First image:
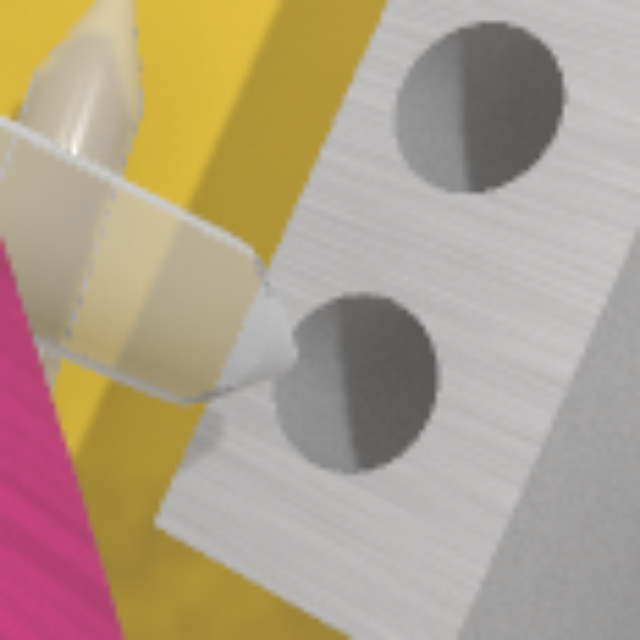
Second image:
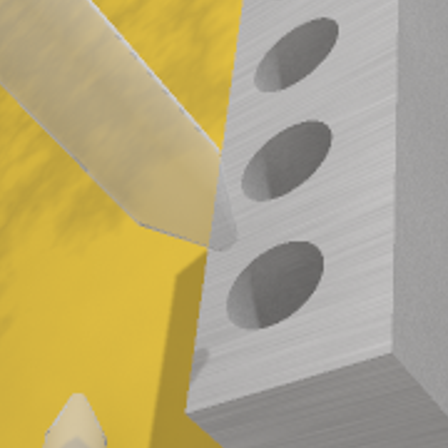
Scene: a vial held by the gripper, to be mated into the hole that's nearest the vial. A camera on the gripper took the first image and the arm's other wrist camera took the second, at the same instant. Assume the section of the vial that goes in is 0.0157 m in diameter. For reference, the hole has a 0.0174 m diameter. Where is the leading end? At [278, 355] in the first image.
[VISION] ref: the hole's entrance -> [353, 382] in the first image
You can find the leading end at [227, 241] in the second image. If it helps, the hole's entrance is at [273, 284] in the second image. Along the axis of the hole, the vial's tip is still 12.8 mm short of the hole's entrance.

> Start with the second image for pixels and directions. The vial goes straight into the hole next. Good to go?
No. Move the vial 0.6 mm to the right. Then guide it straight in.
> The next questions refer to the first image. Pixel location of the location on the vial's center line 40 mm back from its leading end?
[19, 234]
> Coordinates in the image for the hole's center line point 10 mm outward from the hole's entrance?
[299, 357]
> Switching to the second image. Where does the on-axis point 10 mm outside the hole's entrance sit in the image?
[239, 248]
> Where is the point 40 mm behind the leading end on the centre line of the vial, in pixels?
[64, 64]
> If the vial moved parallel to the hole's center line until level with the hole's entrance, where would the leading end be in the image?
[271, 288]
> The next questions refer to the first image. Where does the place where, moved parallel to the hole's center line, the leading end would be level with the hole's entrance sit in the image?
[348, 387]
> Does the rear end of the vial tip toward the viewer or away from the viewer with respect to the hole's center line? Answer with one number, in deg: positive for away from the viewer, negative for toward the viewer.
-0.2
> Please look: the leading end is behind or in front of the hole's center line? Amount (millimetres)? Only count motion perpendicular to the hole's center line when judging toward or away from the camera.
Behind, 0.3 mm
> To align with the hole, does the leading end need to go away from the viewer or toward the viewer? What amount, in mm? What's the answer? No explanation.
Toward, 0.3 mm
